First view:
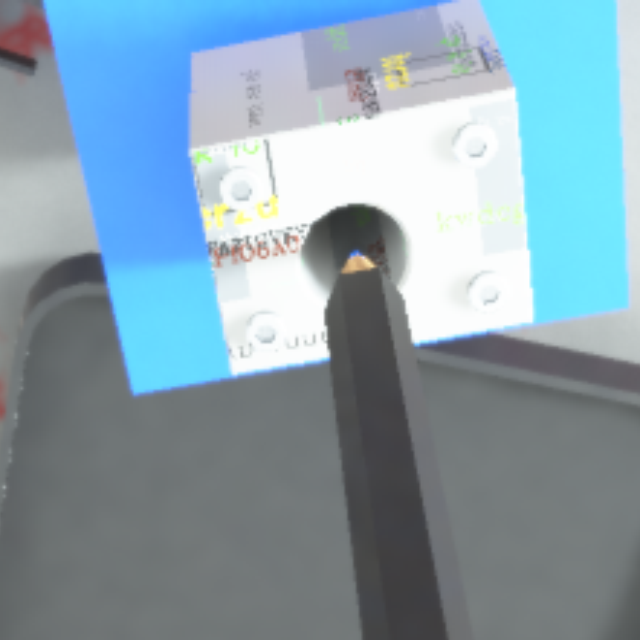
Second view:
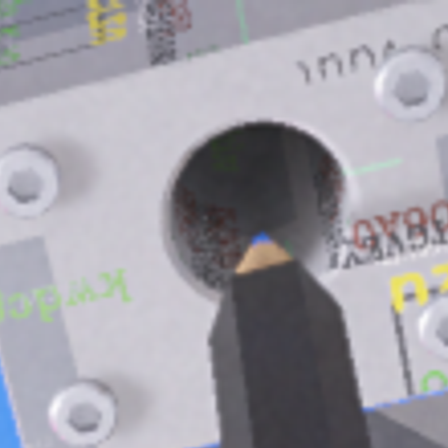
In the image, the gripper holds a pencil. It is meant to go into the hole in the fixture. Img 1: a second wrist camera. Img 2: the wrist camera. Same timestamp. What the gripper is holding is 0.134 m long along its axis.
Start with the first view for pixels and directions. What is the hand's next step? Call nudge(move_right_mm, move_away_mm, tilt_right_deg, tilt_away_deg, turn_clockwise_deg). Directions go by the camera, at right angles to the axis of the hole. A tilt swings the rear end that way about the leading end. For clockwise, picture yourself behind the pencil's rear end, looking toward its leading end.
nudge(-0.3, 1.3, 0, 0, 0)
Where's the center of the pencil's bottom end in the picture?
(355, 254)
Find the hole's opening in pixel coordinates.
(353, 259)
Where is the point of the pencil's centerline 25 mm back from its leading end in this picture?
(369, 338)
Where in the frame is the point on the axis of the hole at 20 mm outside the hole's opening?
(364, 324)
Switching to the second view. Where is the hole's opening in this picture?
(260, 215)
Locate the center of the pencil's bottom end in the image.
(261, 241)
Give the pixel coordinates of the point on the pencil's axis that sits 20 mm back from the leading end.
(279, 349)
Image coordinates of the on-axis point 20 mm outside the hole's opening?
(278, 322)
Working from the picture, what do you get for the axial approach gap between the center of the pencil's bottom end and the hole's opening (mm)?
1.7
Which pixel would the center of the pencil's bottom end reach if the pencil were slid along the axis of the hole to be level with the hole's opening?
(260, 232)
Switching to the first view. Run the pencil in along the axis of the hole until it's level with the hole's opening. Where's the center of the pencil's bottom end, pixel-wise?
(354, 249)
